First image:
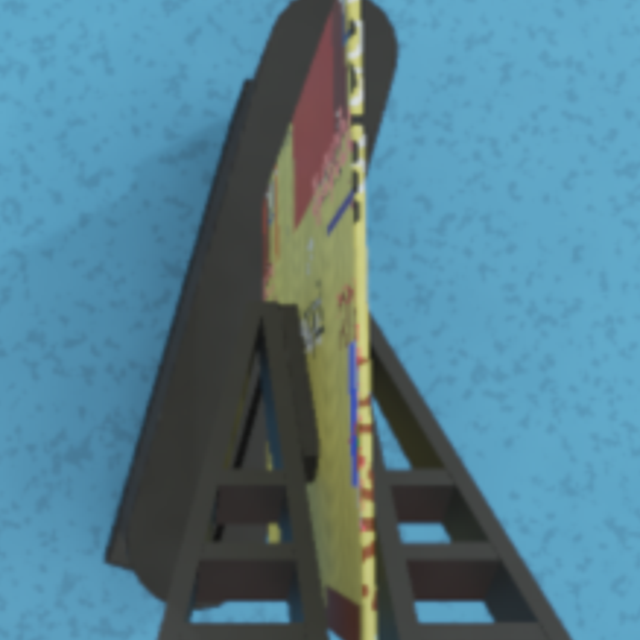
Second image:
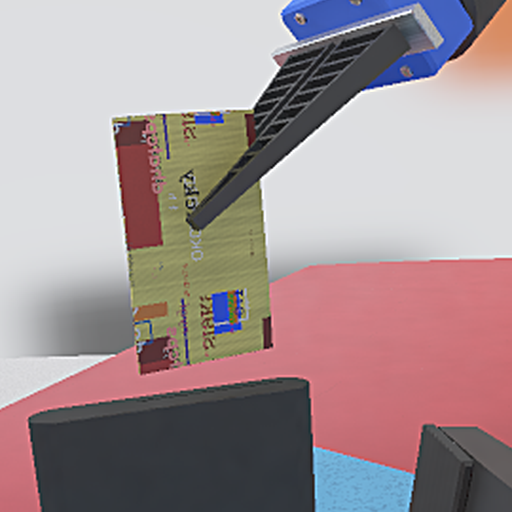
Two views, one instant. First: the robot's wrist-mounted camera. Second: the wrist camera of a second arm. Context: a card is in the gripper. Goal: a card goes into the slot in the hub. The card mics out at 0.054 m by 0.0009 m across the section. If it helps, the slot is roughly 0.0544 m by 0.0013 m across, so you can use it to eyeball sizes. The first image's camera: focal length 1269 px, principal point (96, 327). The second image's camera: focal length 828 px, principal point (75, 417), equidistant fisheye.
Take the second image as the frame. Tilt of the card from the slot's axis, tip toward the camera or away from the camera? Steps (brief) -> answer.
If it were straight, the card would be seen about 79° from end-on
It's seen about 76° from end-on
Its tail end leans 79 - 76 = 3° toward the camera, so its tip points away from the camera
=> away
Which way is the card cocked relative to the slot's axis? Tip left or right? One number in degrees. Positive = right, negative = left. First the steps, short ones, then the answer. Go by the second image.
Tip at (208, 360)
50 mm back along its center line: (196, 217)
If it were straight, that would be at (193, 217)
The difference has a component of 2.6 px right
At about 2.94 px/mm, that's 2.6 / 2.94 = 0.9 mm
Its tail end leans asin(0.9 / 50) = 1° that way, so its tip points left
=> -1
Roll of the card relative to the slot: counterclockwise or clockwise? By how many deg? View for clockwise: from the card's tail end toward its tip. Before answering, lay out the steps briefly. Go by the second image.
Across its tip, its midline runs from (143, 374) to (269, 348)
Matched to the slot, that would run from (136, 370) to (278, 352)
So it's rolled about 16° counterclockwise
=> counterclockwise, 16°
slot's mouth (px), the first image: (258, 390)
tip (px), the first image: (269, 385)
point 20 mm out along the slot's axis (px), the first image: (277, 381)
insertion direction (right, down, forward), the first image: [0.00, 0.11, 0.99]
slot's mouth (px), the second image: (211, 391)
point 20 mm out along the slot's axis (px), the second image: (206, 335)
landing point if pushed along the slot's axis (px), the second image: (211, 391)
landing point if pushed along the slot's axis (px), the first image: (259, 390)
